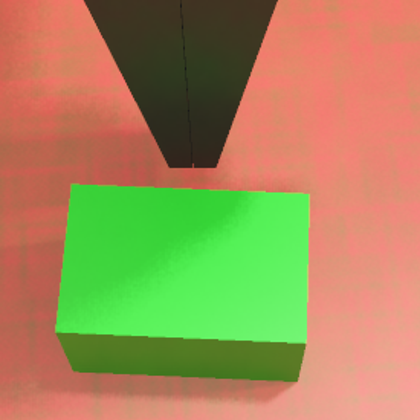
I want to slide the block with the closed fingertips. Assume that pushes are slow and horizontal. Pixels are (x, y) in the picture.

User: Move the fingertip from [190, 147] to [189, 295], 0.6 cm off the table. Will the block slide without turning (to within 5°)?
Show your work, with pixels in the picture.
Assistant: In the picture, it goes mostly down.
The center of mass is at [187, 285]. Projected to the push's height, it's at [188, 299].
The push's line passes through the center of mass.
Pushing down, through the center of mass, slides it with almost no turn.
Answer: Yes.
